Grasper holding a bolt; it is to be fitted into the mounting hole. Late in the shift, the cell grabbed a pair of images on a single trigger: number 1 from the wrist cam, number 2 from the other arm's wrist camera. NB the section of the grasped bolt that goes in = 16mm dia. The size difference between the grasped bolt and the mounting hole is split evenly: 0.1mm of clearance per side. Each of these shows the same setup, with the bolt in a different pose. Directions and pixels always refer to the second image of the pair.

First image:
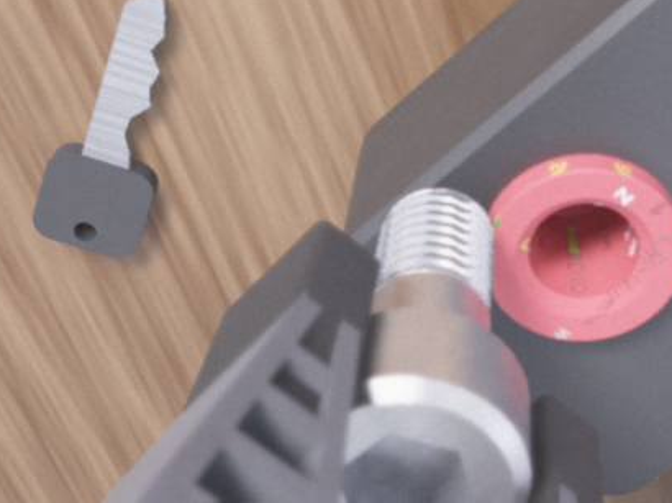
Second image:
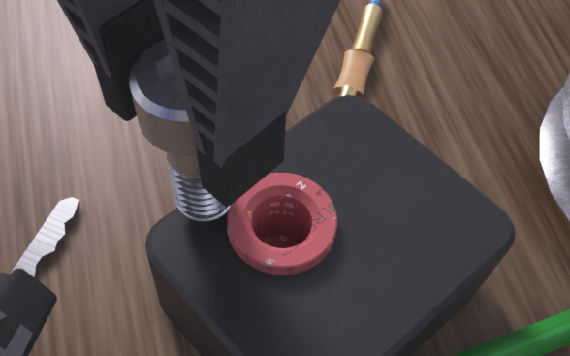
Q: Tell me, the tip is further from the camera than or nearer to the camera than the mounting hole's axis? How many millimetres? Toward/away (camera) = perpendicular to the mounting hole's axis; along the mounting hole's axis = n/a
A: 5.3 mm further
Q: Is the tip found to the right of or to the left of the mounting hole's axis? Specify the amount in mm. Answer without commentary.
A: 20.6 mm left
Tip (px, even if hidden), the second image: (204, 198)

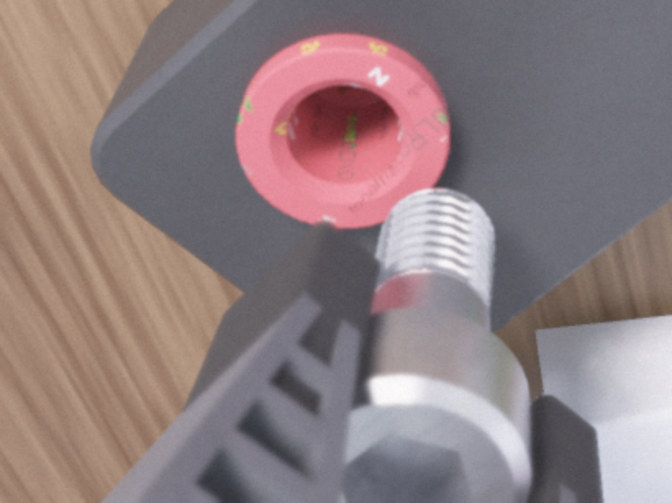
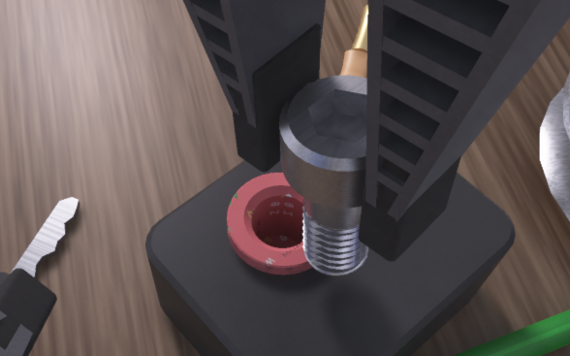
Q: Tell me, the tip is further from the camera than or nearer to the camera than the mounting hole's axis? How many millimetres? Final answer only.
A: 9.6 mm nearer
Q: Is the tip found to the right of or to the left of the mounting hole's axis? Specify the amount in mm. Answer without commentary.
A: 14.8 mm right
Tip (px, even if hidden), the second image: (335, 250)

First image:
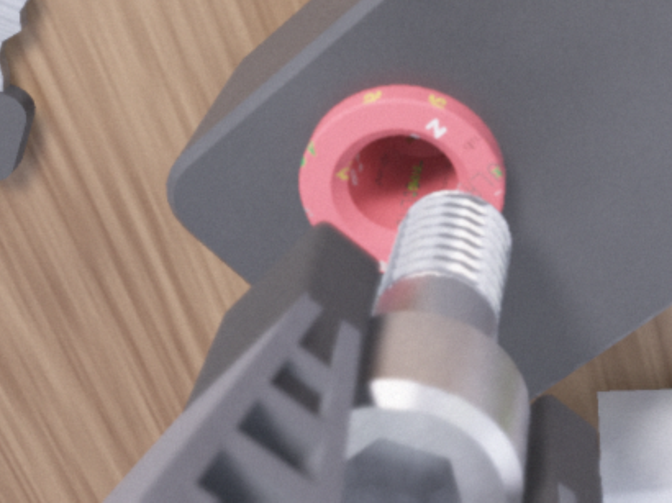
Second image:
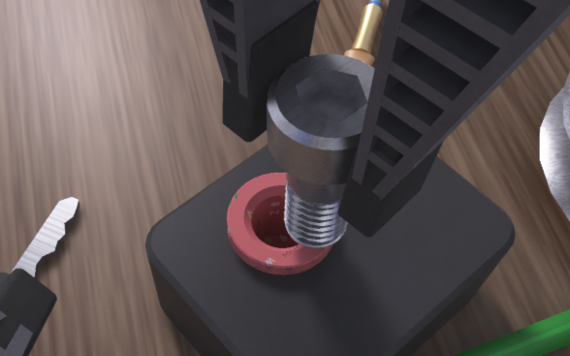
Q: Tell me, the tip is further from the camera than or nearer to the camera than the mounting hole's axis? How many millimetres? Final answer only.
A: 3.0 mm nearer
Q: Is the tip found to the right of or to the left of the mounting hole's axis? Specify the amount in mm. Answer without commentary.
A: 8.6 mm right
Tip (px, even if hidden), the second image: (315, 223)
